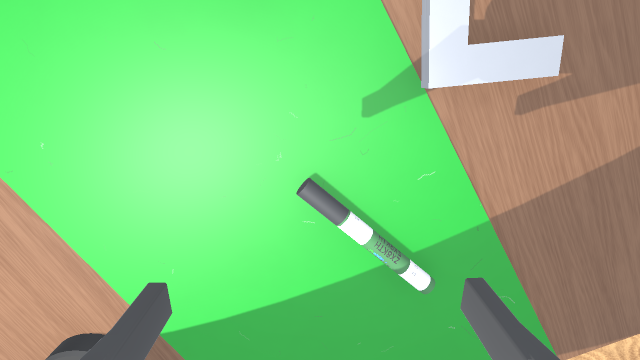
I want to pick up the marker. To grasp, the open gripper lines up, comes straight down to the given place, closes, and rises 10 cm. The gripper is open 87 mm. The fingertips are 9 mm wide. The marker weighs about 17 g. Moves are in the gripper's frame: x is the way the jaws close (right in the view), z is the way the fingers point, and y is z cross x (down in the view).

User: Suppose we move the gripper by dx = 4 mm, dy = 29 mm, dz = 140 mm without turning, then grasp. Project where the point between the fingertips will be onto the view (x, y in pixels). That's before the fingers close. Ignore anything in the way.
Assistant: (321, 202)

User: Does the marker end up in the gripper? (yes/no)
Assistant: no
